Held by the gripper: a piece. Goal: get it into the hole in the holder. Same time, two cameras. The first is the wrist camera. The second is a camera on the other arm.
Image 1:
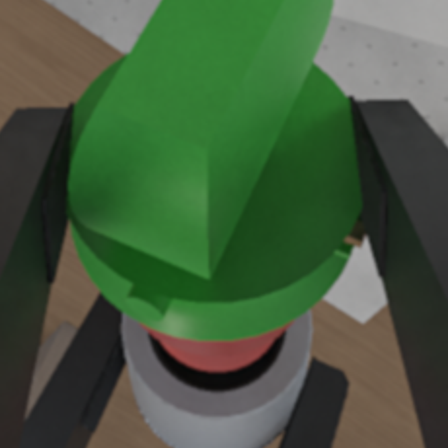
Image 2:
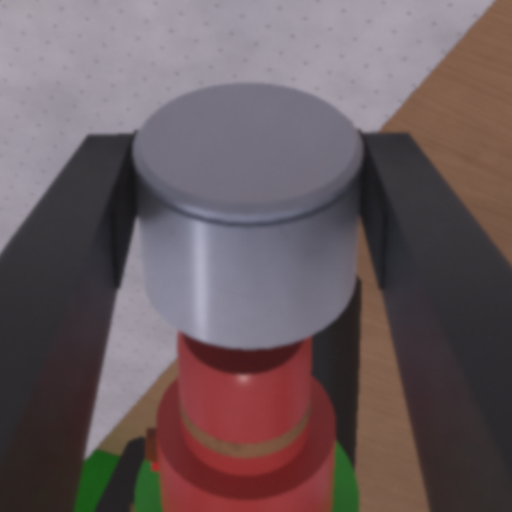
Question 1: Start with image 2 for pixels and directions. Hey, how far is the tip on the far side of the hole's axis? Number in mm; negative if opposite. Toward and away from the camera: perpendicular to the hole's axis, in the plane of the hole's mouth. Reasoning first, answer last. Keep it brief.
Image 2: tip at (243, 327), hole at (248, 270)
Image 1: tip at (216, 310), hole at (216, 321)
Let g be the gap along the axis, d the offset away from image 2's camera, and s the offset to the right in image 2
s ≈ -0.9 mm
In image 2 it looks 9.1 mm out along the axis: 0.75 g - 0.66 d = 9.1
In image 1 it looks 1.9 mm out along the axis: 0.37 g + 0.84 d + 0.39 s = 1.9
Solving: g = 10.4 mm, d = -1.9 mm
Final answer: -1.9

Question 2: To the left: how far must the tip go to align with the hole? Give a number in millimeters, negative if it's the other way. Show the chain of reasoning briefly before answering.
Tip at (243, 327), hole at (248, 270)
Gap along the axis ≈ 10.4 mm
Pushed straight in, it lands at (243, 278)
Its miss has a component of 5.6 px to the left
Scale that way ≈ 6.23 px/mm
Offset = 5.6 / 6.23 = 0.9 mm
Final answer: -0.9
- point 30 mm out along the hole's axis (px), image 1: (215, 248)
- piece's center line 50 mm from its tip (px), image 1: (212, 163)
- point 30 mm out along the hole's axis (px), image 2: (249, 402)
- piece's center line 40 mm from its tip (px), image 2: (246, 490)
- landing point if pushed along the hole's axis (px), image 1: (216, 333)

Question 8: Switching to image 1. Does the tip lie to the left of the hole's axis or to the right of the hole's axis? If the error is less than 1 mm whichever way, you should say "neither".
neither
